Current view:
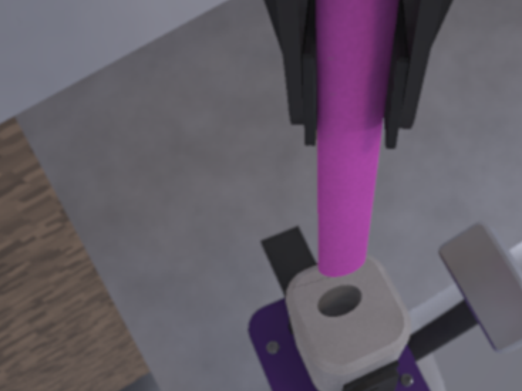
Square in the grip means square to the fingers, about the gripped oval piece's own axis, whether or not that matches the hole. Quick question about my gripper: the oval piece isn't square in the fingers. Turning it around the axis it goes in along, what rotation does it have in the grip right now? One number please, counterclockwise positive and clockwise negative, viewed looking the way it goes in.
27°

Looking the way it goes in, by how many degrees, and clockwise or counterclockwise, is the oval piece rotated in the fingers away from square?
It's rotated 27° counterclockwise away from square.

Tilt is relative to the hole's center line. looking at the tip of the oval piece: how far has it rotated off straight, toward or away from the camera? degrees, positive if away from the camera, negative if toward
-11°

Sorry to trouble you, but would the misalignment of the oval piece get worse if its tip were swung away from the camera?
No
